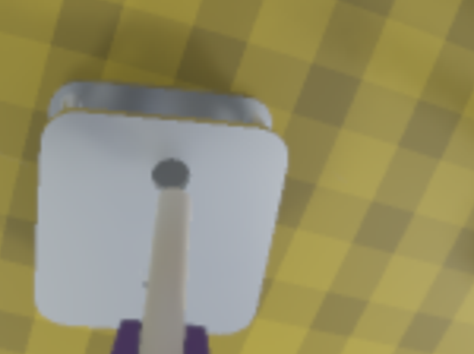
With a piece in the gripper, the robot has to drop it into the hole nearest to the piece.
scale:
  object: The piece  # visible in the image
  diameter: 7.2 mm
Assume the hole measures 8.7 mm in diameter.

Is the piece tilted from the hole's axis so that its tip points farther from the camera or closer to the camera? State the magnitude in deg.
closer, 5°

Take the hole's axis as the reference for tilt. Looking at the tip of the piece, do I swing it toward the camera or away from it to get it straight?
Away

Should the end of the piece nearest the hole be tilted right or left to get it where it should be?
left

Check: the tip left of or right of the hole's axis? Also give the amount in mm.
left, 0.1 mm

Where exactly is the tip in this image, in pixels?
(174, 202)

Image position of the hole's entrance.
(170, 176)

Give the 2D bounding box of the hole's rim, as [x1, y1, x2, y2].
[151, 158, 190, 193]

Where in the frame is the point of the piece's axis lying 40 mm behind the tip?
(162, 335)

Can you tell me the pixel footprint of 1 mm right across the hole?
4.5

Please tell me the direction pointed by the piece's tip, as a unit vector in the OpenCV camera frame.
[0.03, -0.57, 0.82]

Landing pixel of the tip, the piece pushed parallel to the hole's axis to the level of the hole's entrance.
(170, 179)

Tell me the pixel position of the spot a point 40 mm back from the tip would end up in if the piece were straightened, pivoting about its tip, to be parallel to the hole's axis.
(189, 316)
